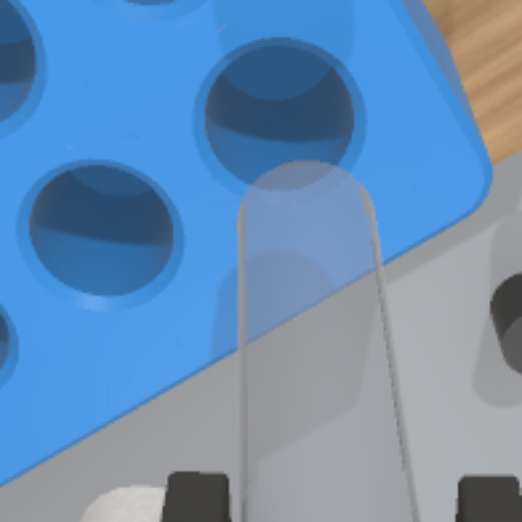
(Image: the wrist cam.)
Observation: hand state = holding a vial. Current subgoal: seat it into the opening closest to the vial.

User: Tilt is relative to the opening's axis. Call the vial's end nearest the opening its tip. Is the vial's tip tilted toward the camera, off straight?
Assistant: Yes.

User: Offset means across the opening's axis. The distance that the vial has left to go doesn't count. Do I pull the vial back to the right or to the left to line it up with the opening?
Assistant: left

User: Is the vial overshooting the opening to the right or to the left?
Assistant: right

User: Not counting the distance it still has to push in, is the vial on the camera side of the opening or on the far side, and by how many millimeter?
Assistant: On the far side, 5.7 mm.

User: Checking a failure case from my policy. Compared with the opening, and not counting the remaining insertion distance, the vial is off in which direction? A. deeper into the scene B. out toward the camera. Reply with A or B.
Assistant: A
